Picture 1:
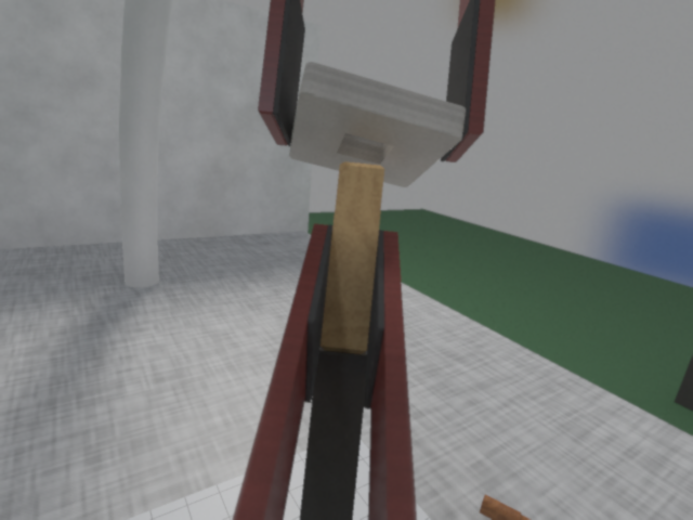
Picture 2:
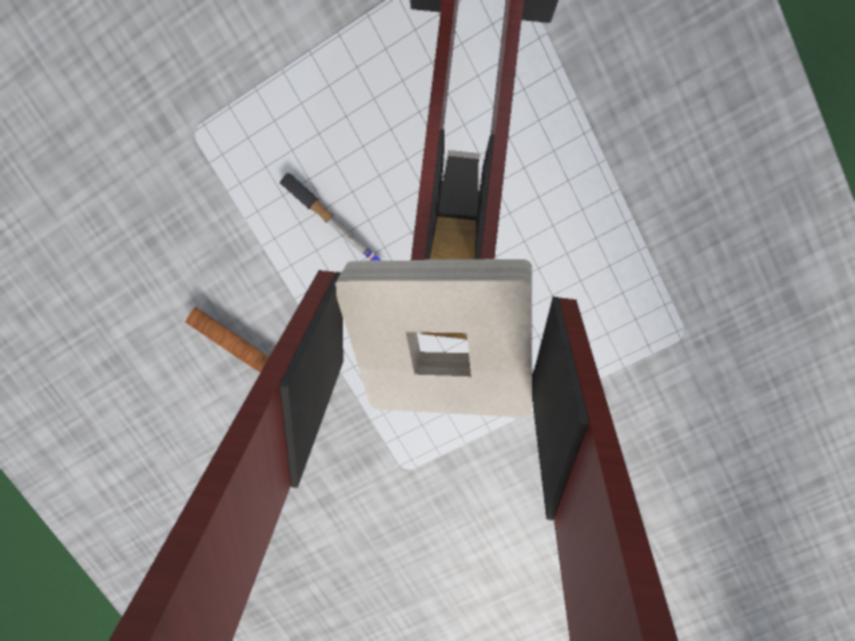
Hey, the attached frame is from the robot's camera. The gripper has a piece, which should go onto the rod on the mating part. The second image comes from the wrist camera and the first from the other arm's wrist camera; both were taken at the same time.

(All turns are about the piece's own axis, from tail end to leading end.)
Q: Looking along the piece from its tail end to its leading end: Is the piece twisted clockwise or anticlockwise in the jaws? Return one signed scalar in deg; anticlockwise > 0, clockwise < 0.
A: 11
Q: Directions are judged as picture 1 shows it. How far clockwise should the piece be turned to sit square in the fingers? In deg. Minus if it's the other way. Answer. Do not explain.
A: -11
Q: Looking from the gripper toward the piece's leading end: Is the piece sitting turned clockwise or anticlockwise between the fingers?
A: anticlockwise
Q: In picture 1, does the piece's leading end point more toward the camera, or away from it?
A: toward
